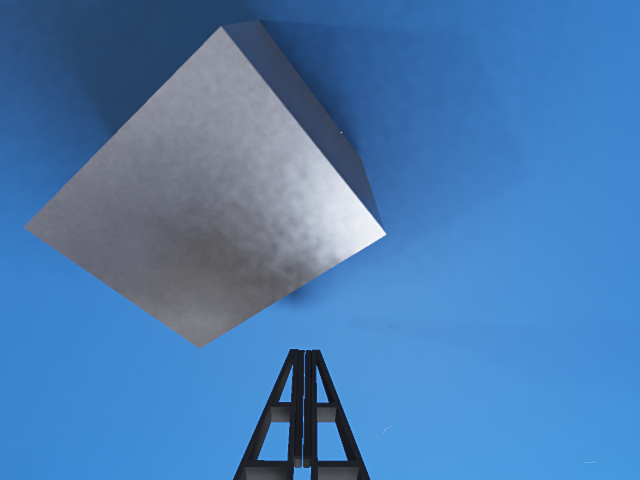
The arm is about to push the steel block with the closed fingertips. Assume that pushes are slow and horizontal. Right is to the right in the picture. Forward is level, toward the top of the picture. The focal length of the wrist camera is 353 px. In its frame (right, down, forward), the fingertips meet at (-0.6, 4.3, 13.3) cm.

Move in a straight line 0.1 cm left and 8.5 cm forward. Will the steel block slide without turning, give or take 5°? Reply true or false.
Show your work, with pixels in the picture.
The push goes from (304, 354) to (291, 123).
In the picture, it goes mostly up.
The center of mass is at (228, 186). Projected to the push's height, it's at (230, 182).
The push's line passes right of the center of mass.
Pushing up, right of the center of mass, turns it counterclockwise.
Answer: false

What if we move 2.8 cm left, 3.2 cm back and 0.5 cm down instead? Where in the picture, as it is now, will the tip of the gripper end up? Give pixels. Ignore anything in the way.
(241, 394)

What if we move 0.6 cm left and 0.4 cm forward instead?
(288, 347)
